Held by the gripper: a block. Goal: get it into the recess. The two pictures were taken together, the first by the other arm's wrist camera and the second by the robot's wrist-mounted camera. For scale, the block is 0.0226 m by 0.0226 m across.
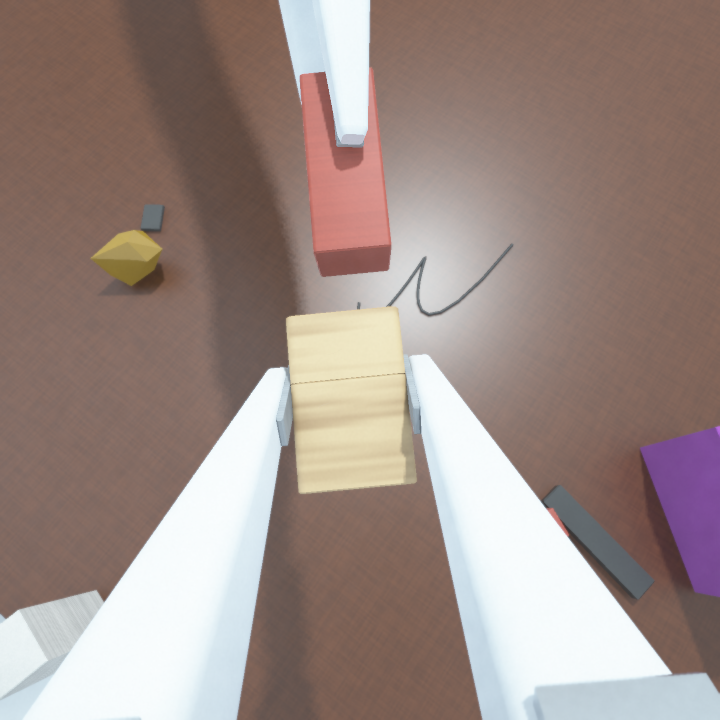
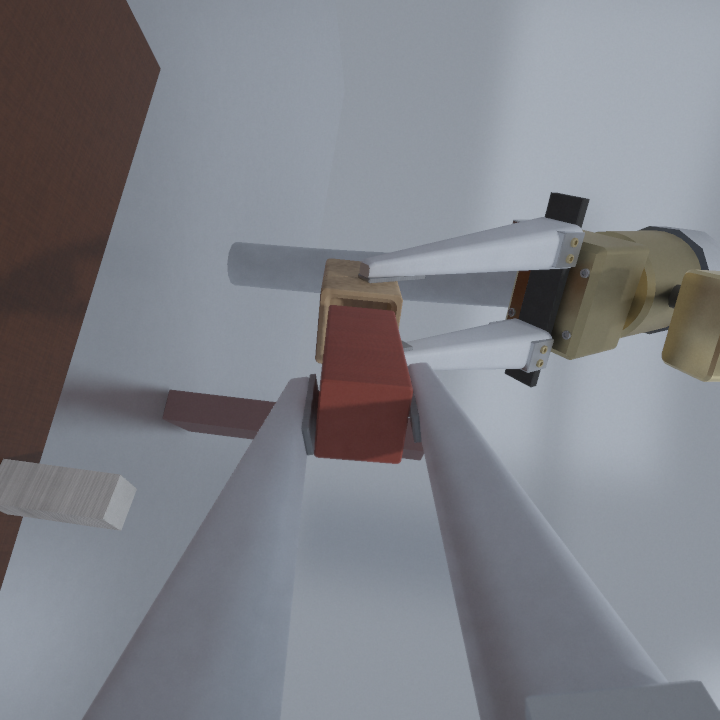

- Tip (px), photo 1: x=353, y=262
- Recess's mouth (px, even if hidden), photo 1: x=344, y=323
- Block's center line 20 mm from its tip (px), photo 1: x=348, y=201
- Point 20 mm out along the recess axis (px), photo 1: x=338, y=260
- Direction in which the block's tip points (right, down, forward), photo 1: [0.09, 0.98, -0.16]
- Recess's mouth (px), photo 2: x=358, y=330
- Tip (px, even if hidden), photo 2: x=358, y=338
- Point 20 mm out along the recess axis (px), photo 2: x=358, y=351
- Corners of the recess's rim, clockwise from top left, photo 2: x=330, y=298, x=392, y=304, x=384, y=361, x=325, y=355
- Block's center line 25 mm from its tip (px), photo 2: x=359, y=368
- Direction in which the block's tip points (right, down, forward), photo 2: [-0.02, -0.41, 0.91]
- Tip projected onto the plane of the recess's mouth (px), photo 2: x=357, y=319
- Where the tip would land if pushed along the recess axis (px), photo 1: x=359, y=322
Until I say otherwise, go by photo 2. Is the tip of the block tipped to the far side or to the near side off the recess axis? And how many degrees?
0.2° to the far side
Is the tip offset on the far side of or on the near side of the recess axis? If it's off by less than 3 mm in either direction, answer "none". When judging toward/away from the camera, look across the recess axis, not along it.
Near side
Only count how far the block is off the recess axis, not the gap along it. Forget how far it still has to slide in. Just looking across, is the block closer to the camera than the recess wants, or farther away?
closer
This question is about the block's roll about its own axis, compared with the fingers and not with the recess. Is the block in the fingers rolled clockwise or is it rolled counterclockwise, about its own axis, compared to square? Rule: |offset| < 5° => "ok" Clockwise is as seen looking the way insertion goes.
Clockwise
